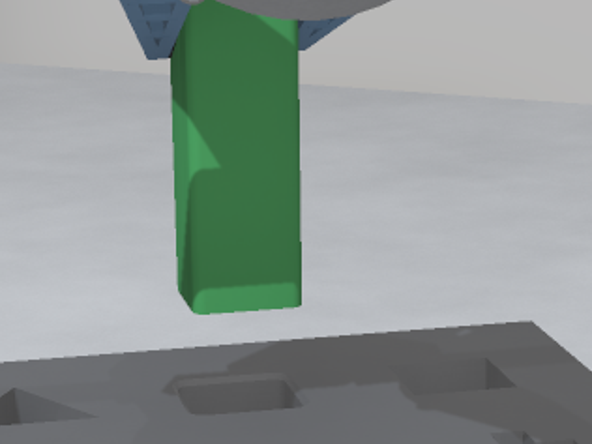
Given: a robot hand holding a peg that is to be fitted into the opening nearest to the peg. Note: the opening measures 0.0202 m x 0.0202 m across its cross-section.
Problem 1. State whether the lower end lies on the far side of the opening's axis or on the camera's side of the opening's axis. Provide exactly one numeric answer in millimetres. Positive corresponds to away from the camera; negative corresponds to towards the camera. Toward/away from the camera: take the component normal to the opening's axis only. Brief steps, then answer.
Lower end at (238, 297), opening at (239, 393)
Gap along the axis ≈ 18.2 mm
Pushed straight in, it lands at (241, 395)
Its miss has a component of 1.8 px towards the camera
Scale that way ≈ 1.65 px/mm
Offset = 1.8 / 1.65 = 1.1 mm
=> -1.1
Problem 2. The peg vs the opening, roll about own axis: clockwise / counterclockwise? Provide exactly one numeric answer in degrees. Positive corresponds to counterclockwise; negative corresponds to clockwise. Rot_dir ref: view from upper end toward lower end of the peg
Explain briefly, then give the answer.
Across its lower end, its midline runs from (184, 301) to (292, 293)
Matched to the opening, that would run from (184, 301) to (292, 293)
So it's rolled about 0°
=> 0
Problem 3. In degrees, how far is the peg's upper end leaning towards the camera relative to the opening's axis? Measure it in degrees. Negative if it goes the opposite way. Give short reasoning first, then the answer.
If it were straight, the peg would be seen about 75° from end-on
It's seen about 75° from end-on
Its upper end leans 75 - 75 = 0°
=> 0
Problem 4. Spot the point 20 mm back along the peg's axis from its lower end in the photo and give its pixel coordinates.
(236, 185)
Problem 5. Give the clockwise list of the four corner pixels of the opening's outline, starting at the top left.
(175, 381), (283, 373), (306, 405), (194, 414)
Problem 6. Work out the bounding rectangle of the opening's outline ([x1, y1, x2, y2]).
[175, 373, 306, 414]
